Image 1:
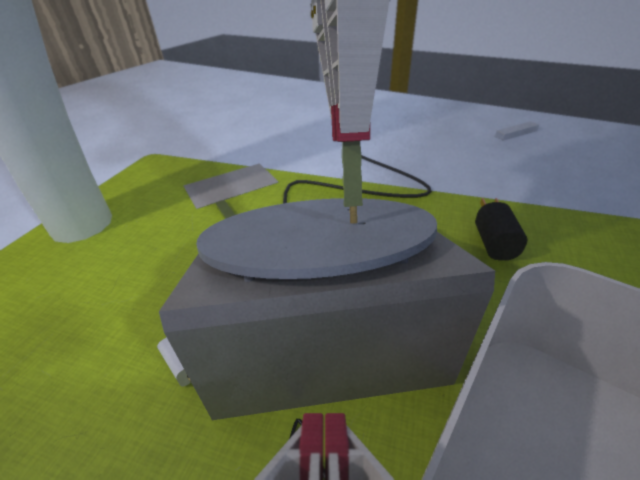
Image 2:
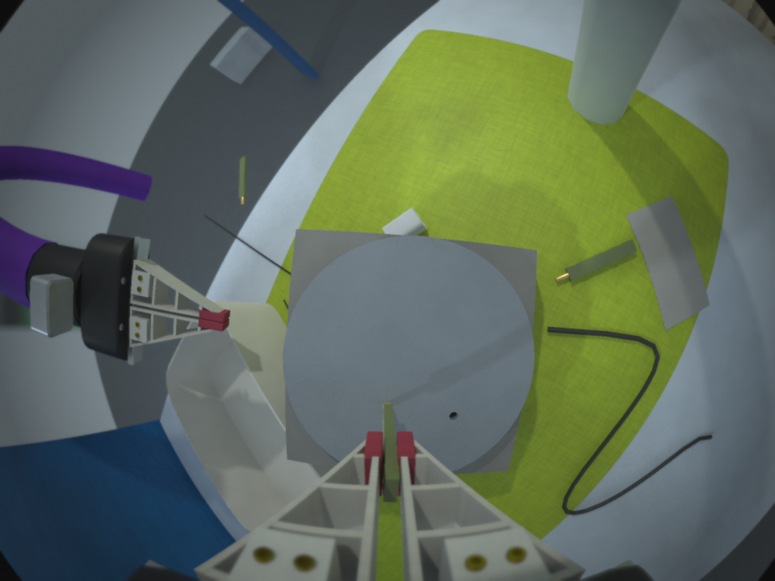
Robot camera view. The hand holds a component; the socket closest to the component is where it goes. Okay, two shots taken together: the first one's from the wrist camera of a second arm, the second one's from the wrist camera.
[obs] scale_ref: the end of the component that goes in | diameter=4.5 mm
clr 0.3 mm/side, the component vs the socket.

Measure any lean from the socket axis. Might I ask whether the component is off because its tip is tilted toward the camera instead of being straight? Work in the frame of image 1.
Yes

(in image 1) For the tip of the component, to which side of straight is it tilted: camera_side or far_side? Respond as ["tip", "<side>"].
["tip", "camera_side"]

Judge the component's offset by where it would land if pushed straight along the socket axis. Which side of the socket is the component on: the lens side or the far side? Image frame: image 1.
the lens side

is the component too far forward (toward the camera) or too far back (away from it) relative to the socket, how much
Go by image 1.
too far forward, 1 mm

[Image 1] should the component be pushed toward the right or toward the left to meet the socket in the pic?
toward the right

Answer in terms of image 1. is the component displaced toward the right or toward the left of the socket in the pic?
toward the left
